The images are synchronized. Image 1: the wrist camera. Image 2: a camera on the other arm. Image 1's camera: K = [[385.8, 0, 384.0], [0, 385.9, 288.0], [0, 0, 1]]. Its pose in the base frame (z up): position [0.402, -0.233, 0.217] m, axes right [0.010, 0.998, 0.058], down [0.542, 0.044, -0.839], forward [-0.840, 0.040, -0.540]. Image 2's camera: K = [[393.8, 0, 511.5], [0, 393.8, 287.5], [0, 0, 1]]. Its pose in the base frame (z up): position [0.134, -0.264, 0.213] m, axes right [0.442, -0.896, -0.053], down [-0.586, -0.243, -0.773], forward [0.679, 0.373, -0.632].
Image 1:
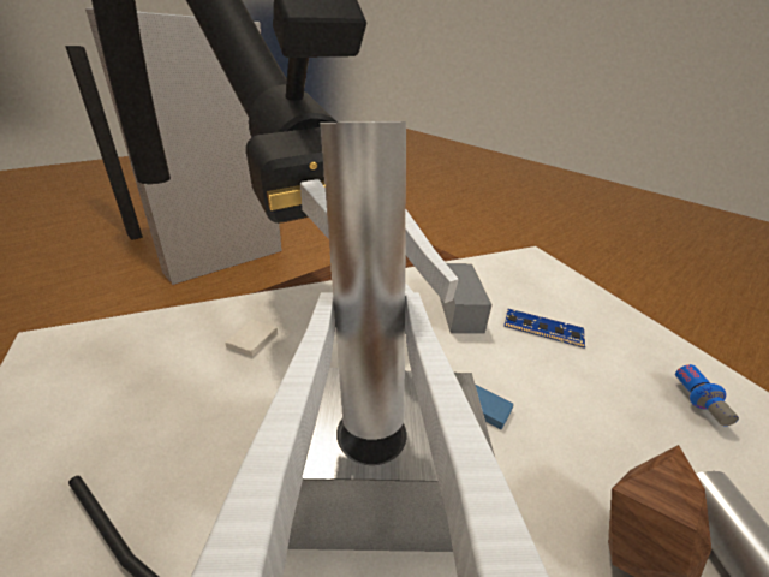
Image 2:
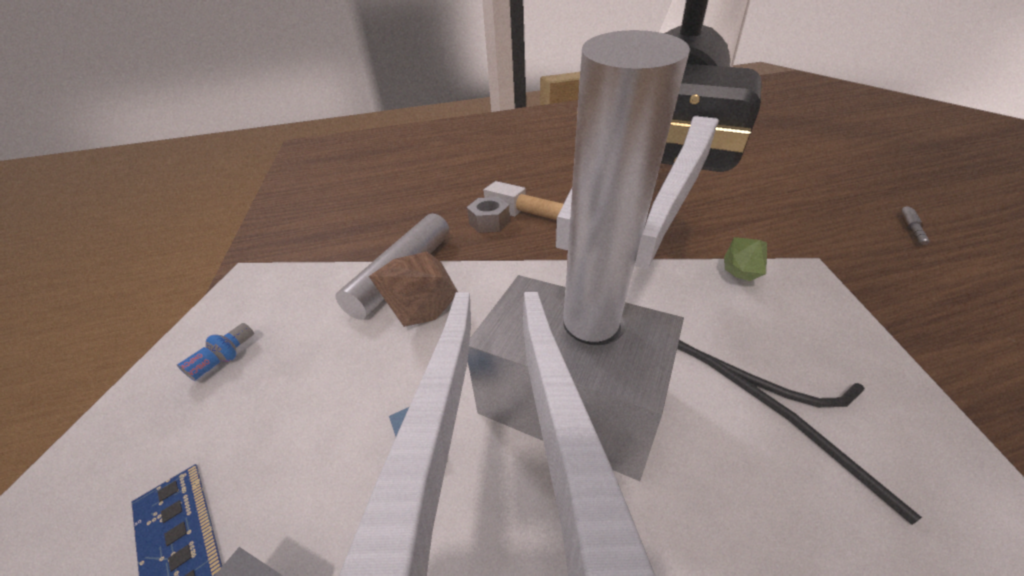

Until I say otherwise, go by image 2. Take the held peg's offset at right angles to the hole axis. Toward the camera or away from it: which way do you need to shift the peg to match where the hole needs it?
Away

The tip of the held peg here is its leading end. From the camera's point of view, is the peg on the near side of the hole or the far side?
The near side.

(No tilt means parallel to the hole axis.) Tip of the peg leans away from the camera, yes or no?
Yes

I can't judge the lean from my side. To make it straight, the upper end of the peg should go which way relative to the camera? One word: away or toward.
away

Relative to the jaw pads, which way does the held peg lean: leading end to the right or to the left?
left

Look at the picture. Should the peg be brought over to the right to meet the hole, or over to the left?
right

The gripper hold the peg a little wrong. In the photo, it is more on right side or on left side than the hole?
Left side

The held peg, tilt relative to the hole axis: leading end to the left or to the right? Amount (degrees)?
2° left

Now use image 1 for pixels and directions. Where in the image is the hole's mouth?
(371, 432)

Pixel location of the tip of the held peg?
(373, 415)

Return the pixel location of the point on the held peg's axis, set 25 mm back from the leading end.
(372, 371)

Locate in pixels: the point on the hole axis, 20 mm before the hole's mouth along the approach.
(373, 404)

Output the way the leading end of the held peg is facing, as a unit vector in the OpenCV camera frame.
[0.02, 0.92, 0.40]

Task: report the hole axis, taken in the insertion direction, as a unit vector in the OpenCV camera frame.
[-0.06, 0.84, 0.54]

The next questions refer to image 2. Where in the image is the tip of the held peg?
(591, 318)

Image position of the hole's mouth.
(593, 322)

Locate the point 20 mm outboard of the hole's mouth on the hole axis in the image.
(596, 294)

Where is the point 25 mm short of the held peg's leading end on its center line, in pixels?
(596, 286)

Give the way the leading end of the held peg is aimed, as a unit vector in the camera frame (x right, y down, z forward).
[0.06, 0.65, 0.76]

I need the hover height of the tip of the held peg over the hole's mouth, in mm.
6.8

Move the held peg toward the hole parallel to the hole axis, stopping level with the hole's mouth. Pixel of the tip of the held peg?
(590, 327)

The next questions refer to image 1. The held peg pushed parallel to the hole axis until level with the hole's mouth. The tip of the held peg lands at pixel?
(372, 425)
